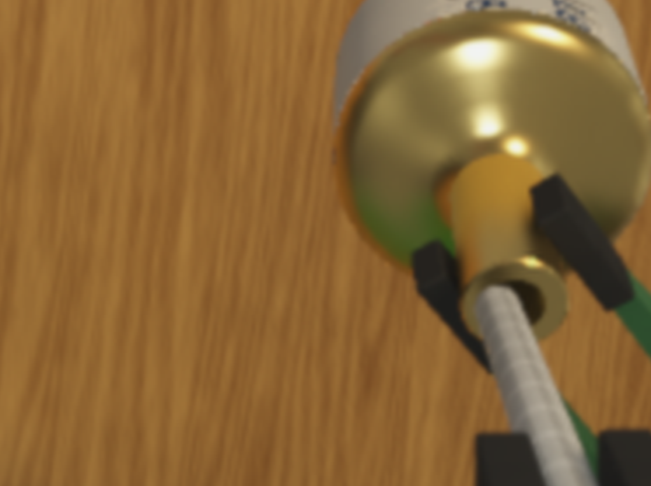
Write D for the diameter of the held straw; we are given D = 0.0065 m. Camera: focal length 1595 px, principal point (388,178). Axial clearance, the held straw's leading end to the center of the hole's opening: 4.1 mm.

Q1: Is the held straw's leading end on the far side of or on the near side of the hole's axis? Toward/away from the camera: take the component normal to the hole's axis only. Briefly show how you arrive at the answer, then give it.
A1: Tip at (496,308), hole at (515,305)
Gap along the axis ≈ 4.1 mm
Pushed straight in, it lands at (494,291)
Its miss has a component of 16.3 px to the near side
Scale that way ≈ 5.55 px/mm
Offset = 16.3 / 5.55 = 2.9 mm
Answer: Near side
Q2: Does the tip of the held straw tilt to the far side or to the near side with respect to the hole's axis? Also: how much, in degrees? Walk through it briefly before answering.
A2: If it were straight, the held straw would be seen about 36° from end-on
It's seen about 14° from end-on
Its back end leans 36 - 14 = 22° to the near side, so its tip points to the far side
Answer: Far side, 22°
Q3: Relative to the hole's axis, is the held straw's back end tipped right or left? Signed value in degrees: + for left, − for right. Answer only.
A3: -3
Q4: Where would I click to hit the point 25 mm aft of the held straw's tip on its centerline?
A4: (513,352)
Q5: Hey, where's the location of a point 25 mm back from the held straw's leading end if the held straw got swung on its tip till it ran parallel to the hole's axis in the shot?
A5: (511,418)
